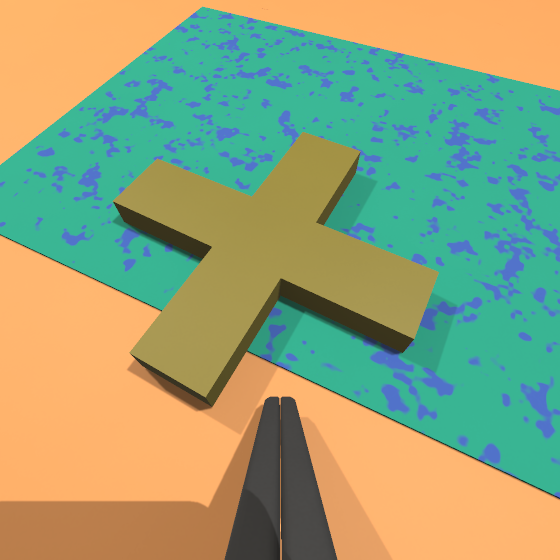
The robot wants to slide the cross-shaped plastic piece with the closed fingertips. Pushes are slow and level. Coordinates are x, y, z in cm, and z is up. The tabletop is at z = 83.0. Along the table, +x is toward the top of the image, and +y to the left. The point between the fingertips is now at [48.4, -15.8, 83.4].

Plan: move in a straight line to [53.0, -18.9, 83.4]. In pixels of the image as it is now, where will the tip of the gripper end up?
[367, 271]

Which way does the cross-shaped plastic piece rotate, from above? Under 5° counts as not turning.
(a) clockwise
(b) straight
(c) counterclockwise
c
